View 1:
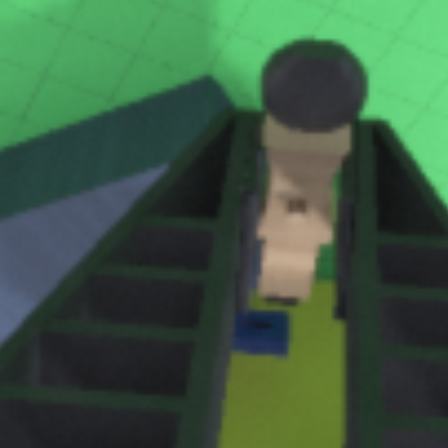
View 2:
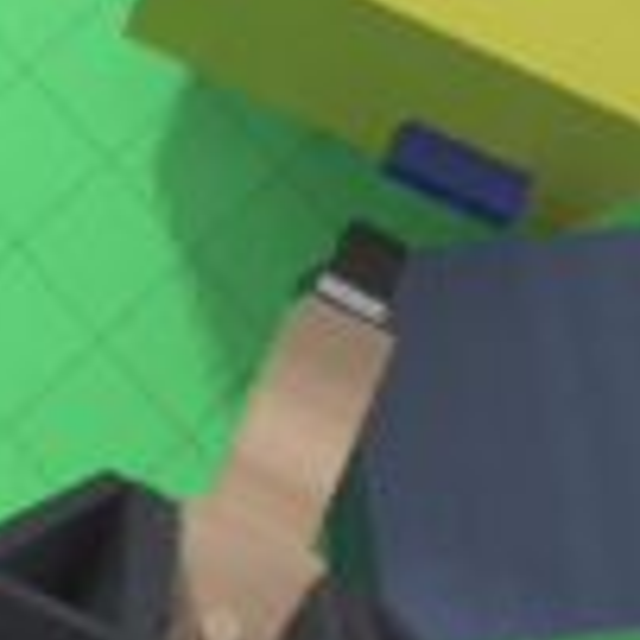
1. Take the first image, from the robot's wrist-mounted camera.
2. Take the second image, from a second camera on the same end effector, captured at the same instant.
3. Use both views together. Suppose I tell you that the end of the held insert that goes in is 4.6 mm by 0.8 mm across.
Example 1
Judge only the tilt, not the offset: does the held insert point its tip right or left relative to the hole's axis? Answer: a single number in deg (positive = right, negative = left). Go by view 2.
1
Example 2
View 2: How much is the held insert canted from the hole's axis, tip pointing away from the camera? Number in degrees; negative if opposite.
9
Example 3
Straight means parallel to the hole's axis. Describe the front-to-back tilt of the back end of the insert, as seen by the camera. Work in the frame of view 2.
Leaning toward the camera
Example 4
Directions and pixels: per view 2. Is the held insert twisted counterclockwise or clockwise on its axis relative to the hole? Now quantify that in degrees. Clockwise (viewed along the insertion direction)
Unclear from this view: probably between 31 deg clockwise and 5 deg counterclockwise. I'd look again from closer, or from another side.
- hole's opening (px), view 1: (256, 324)
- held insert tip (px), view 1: (281, 303)
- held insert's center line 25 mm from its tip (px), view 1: (297, 198)
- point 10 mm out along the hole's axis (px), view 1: (258, 276)
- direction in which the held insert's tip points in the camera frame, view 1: [-0.08, 0.63, 0.77]
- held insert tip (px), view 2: (380, 230)
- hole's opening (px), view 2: (446, 196)
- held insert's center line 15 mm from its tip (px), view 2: (291, 435)
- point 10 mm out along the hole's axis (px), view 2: (391, 336)
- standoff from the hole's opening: 3.8 mm
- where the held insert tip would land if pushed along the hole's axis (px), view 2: (401, 178)
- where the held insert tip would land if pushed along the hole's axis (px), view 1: (280, 320)
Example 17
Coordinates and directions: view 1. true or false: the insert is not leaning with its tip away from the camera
false
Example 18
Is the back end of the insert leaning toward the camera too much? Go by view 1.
Yes
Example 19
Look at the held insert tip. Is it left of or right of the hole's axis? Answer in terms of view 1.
right
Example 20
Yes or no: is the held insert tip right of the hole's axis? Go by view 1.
yes
